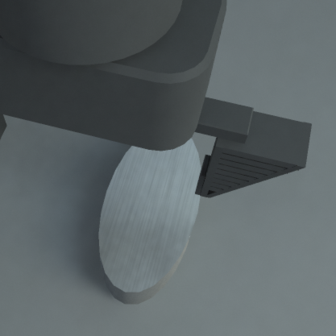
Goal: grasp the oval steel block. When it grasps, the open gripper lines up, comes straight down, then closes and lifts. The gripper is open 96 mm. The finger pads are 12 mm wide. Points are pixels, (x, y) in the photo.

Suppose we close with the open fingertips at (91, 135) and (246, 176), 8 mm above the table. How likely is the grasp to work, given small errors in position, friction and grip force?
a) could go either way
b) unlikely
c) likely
a
